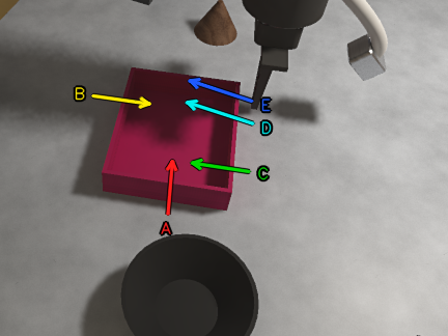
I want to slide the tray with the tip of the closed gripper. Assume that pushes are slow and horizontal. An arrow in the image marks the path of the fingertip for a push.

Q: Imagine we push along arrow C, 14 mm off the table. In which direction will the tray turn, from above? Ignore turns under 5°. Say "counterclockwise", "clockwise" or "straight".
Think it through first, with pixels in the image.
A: The push goes from (248, 171) to (192, 163).
In the image, it goes mostly left.
The center of mass is at (175, 137).
The push's line passes below the center of mass.
Pushing left, below the center of mass, turns it clockwise.
Answer: clockwise
